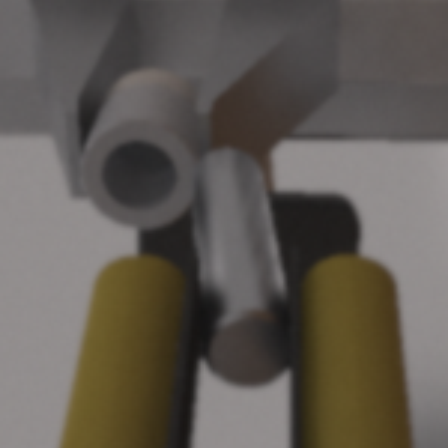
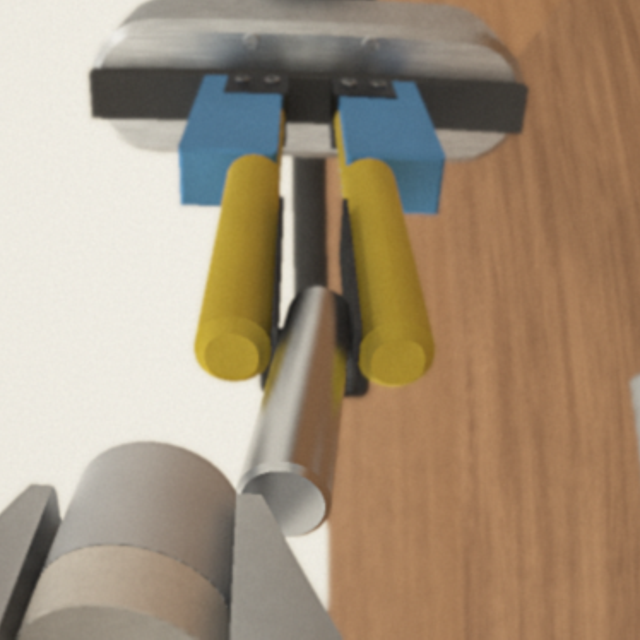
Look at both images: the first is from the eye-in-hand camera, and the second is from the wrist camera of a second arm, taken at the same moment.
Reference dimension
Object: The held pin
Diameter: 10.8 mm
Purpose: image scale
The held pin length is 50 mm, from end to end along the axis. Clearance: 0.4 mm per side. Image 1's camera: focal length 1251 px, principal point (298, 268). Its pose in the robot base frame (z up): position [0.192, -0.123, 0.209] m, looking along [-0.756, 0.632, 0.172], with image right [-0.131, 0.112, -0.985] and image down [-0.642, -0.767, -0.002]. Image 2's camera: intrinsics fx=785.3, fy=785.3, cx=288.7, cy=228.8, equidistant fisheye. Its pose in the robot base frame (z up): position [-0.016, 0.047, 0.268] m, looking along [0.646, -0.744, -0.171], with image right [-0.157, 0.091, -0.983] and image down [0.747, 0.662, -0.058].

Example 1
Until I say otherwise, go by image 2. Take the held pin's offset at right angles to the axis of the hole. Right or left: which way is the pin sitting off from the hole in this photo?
right

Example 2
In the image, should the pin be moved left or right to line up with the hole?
Left

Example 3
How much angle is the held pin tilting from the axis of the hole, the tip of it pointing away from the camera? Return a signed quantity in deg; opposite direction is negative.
1

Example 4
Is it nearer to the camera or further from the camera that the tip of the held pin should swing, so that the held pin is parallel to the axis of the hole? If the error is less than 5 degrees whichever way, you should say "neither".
neither

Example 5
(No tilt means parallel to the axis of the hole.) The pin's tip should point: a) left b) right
b

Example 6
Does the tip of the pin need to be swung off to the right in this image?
Yes.

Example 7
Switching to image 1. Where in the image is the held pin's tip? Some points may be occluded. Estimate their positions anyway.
(226, 179)

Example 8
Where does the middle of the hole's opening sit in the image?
(139, 176)

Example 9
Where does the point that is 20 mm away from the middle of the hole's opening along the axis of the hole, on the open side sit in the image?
(123, 233)

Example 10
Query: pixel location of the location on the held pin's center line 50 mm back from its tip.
(249, 351)

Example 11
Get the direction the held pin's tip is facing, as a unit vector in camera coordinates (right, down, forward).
[-0.10, -0.46, 0.88]

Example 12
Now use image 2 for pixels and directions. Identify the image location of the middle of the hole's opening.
(158, 507)

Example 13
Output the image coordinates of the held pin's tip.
(282, 505)

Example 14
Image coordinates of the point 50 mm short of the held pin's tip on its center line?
(319, 316)

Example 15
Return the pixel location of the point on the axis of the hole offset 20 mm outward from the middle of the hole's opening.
(181, 412)

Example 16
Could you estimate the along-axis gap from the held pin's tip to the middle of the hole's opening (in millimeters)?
2 mm

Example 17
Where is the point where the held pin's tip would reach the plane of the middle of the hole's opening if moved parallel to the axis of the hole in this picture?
(282, 514)

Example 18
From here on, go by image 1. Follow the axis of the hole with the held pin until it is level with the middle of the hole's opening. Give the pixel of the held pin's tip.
(227, 175)

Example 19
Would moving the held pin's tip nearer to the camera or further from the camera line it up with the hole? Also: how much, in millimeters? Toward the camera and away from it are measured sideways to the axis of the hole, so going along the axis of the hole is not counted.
further, 3 mm

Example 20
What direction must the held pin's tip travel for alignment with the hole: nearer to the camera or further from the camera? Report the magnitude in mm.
further, 3 mm
